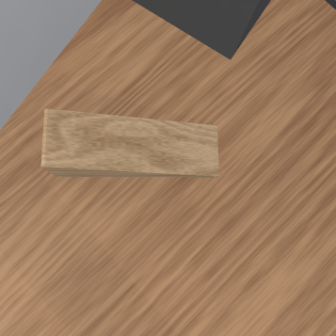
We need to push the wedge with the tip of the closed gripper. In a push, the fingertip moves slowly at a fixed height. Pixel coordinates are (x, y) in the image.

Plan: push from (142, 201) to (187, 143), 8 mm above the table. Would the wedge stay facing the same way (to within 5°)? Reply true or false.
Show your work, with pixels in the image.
In the image, it goes mostly up.
The center of mass is at (113, 147).
The push's line passes right of the center of mass.
Pushing up, right of the center of mass, turns it counterclockwise.
Answer: false
